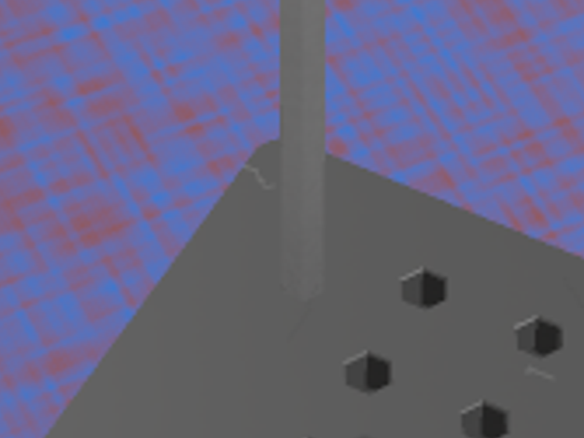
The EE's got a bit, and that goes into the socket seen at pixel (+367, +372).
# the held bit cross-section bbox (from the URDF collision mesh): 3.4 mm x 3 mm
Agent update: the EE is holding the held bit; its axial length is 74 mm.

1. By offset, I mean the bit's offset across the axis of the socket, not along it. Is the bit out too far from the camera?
Yes

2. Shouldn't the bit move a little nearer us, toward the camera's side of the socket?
Yes

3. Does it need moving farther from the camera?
No.

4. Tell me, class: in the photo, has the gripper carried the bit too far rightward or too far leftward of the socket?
It has carried it too far leftward.

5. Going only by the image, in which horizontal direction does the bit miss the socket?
Leftward

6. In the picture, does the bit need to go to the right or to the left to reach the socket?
It needs to go to the right.
